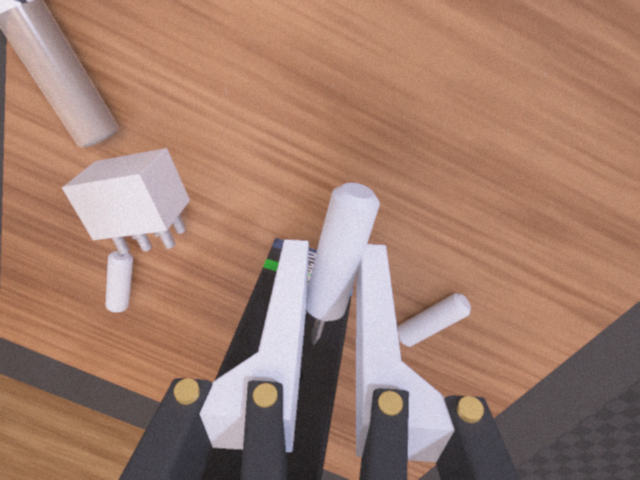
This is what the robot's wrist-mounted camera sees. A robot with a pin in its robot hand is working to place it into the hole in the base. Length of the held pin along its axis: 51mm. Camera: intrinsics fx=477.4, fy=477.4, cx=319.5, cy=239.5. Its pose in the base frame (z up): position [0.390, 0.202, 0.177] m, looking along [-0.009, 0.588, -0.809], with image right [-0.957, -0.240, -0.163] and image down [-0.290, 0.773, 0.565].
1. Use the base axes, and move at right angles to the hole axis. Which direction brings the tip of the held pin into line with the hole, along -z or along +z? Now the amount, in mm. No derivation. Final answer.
2 mm -z

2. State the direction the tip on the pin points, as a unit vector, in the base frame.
[-0.04, 1.00, 0.08]

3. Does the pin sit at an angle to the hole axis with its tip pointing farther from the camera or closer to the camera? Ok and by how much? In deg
4° closer

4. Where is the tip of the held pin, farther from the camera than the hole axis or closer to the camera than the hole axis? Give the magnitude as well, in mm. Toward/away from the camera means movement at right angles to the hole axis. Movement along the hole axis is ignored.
2 mm closer

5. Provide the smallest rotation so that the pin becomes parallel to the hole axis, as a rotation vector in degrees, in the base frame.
[-4, 0, -2]

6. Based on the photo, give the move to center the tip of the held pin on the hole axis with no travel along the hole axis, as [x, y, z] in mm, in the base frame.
[1.0, 0.0, -2.3]

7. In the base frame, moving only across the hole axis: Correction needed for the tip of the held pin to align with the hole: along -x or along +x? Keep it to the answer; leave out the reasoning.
+x

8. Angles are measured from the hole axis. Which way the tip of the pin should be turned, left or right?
It should be turned to the left.
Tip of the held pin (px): (313, 344)
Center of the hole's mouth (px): (298, 374)
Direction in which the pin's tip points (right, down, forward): [-0.21, 0.82, 0.52]
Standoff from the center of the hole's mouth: 18 mm
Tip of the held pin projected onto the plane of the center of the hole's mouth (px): (299, 381)
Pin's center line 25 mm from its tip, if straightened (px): (335, 282)
